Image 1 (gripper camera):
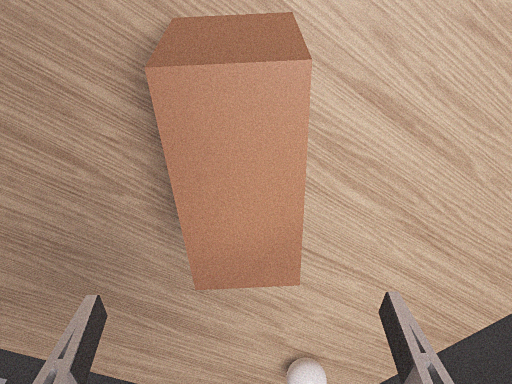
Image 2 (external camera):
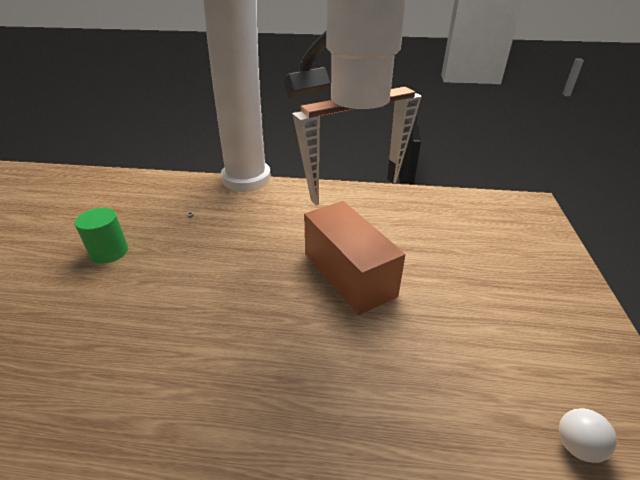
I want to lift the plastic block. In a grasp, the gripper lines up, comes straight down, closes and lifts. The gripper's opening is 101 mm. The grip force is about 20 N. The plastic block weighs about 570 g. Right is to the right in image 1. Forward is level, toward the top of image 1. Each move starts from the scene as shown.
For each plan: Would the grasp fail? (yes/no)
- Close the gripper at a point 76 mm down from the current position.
no
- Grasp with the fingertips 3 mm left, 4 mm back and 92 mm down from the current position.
no
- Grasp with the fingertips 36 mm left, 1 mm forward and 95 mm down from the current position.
yes
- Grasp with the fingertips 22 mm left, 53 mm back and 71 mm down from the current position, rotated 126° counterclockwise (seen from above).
yes
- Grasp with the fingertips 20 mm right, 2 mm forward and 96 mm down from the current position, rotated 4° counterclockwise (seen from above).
yes
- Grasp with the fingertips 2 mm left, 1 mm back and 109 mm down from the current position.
no
